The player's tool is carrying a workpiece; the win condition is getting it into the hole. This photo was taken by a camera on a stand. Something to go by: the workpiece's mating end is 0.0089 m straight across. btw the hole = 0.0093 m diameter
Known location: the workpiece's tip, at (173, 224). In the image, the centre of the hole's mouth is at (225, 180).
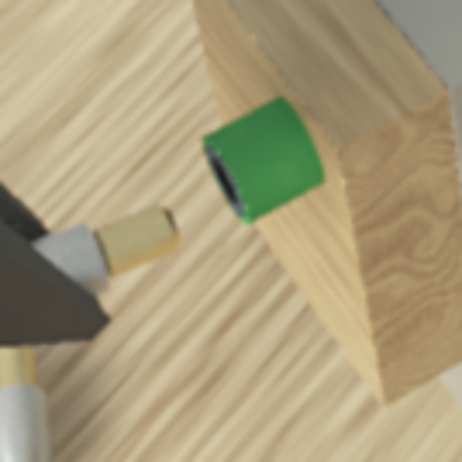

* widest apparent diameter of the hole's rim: 54 px
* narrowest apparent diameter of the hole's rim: 10 px
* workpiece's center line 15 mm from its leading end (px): (90, 258)
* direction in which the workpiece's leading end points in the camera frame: [0.87, -0.30, 0.39]
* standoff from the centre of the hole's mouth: 11 mm
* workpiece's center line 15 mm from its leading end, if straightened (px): (93, 267)

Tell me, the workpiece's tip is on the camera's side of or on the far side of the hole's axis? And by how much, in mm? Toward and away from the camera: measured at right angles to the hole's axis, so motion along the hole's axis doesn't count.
Can't tell exactly from this view: somewhere between 10 mm to the camera's side and 4 mm to the far side. I'd look again from closer, or from another side.

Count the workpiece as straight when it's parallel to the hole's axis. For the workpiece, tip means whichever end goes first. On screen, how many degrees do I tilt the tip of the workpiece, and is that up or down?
6.3°, up

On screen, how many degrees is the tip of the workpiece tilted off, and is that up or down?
6.3°, down
